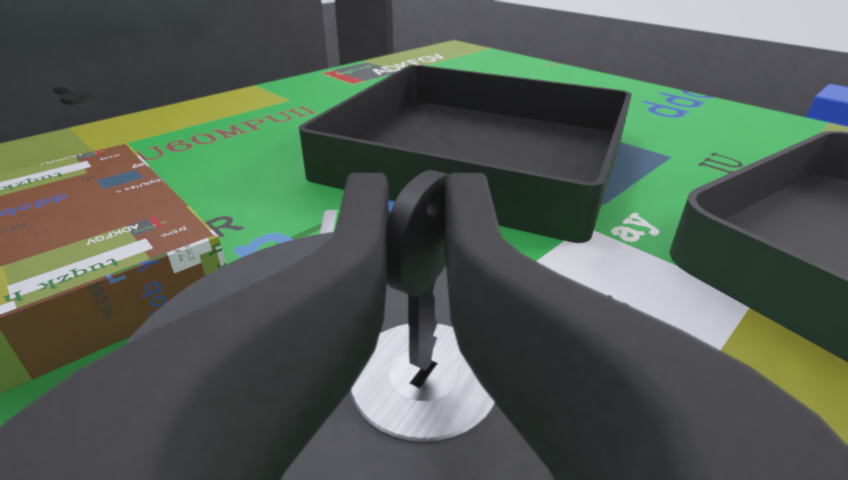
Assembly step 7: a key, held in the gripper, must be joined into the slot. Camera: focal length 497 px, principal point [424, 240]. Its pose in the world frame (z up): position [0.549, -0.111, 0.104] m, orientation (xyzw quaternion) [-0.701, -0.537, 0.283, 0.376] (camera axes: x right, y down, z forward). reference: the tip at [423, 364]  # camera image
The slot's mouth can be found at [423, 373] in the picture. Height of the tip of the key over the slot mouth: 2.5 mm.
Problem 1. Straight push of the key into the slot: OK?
Yes. It's lined up and straight, so push it straight in.
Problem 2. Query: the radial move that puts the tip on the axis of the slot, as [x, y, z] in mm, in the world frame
[0.0, 0.1, 0.0]
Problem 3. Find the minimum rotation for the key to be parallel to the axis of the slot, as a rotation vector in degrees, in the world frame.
[0, 0, 0]
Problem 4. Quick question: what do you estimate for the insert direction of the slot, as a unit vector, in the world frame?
[0.00, 0.00, -1.00]
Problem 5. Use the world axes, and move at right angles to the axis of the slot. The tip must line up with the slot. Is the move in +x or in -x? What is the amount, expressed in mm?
0 mm
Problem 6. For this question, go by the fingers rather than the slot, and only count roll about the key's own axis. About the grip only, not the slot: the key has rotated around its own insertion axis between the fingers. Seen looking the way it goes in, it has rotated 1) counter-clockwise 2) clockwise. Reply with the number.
2
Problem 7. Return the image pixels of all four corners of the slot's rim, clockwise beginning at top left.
[427, 358], [438, 363], [419, 389], [408, 383]
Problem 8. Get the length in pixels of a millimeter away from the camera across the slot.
4.1
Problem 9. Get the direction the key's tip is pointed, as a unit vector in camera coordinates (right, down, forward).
[-0.01, 0.83, 0.56]
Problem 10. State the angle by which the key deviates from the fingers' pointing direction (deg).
90 deg
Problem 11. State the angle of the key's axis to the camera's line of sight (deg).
42 deg
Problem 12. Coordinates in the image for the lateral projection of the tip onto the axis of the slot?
[423, 364]
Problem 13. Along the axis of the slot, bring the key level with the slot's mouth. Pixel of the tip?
[423, 373]
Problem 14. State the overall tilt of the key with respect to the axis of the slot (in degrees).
0 deg
